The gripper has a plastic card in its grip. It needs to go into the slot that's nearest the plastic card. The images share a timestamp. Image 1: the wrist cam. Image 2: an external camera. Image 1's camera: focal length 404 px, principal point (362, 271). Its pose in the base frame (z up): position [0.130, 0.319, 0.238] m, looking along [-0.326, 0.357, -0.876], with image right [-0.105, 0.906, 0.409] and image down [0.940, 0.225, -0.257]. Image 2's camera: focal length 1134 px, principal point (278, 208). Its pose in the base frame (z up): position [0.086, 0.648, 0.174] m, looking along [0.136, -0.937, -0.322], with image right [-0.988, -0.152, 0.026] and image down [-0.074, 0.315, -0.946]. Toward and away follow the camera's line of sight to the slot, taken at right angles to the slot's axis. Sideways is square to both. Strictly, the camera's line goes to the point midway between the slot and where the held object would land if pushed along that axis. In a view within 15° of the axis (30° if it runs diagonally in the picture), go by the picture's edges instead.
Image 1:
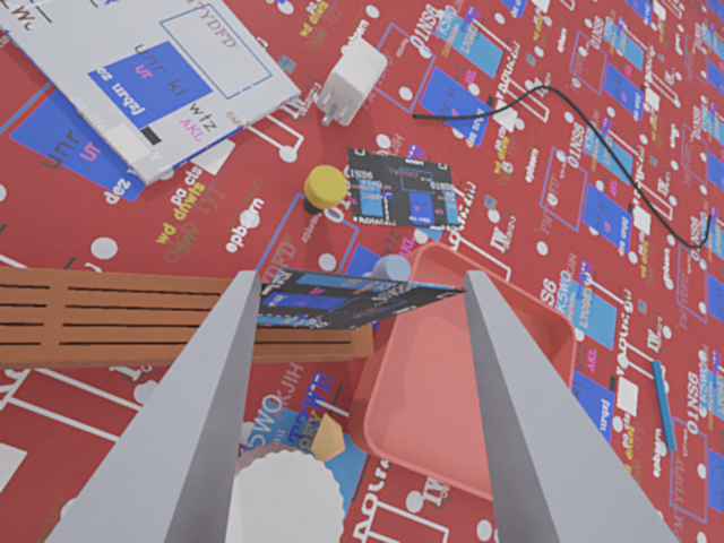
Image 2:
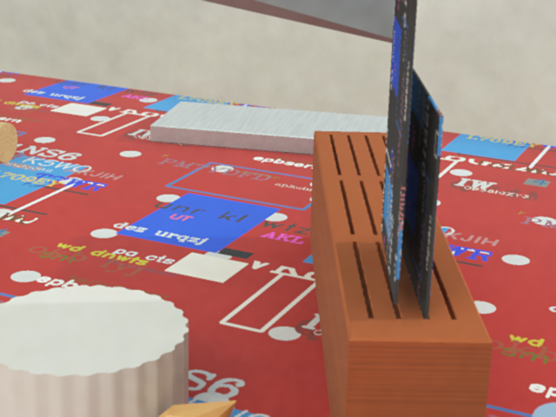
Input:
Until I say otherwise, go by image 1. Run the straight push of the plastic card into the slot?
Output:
No. Roll the plastic card 2 degrees counterclockwise, as seen from its back end. Then guide it straight in.

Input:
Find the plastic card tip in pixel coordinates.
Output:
(296, 326)

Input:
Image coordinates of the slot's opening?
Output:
(295, 327)

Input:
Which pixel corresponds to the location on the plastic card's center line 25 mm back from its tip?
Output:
(313, 317)

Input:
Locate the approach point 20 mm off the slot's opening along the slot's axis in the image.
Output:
(307, 320)

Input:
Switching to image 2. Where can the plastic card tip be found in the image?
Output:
(388, 265)

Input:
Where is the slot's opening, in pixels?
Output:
(387, 276)

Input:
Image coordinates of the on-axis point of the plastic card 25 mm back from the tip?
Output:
(394, 176)

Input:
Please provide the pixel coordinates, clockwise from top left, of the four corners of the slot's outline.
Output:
(376, 242), (380, 242), (401, 316), (396, 316)

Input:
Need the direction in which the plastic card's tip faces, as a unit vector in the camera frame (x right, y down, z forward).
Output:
[-0.03, 0.95, 0.32]

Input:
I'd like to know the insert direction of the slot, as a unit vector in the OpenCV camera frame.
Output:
[-0.03, 0.95, 0.32]

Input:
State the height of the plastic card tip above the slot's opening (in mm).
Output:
3.3 mm

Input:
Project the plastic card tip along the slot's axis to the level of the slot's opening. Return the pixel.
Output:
(387, 276)

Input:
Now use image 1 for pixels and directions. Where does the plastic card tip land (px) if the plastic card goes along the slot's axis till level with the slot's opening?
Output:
(294, 327)

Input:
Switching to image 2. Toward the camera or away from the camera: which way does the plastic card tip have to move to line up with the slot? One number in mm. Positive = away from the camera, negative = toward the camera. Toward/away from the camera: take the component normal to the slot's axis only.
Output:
-0.1
